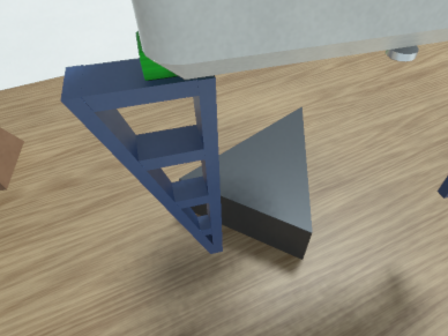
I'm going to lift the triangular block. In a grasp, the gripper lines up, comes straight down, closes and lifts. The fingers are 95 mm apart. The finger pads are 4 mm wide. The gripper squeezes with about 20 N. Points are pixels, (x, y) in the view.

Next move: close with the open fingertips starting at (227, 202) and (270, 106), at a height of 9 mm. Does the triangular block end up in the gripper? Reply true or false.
false
